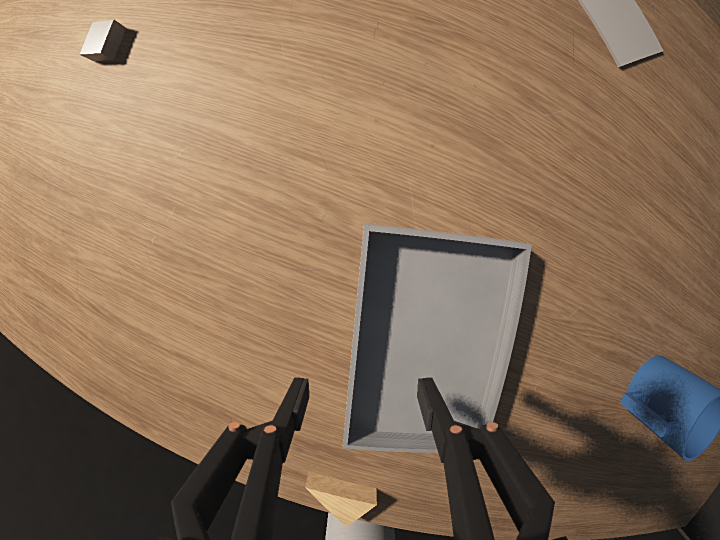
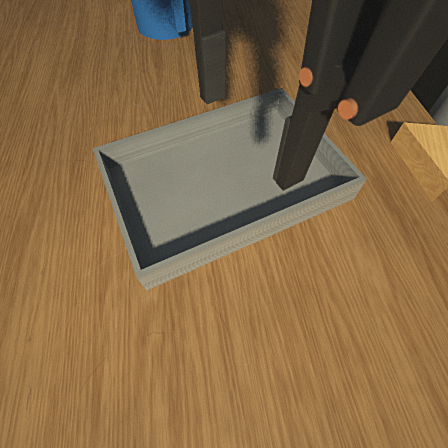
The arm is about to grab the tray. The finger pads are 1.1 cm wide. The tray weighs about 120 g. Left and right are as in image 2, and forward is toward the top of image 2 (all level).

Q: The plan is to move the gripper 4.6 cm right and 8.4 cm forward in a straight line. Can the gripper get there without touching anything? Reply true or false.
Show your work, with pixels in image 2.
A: Path of the gripper's tip: (246, 134) to (315, 37)
Height above the table: 11.1 cm to 11.1 cm
Nothing is in the way.
Answer: true
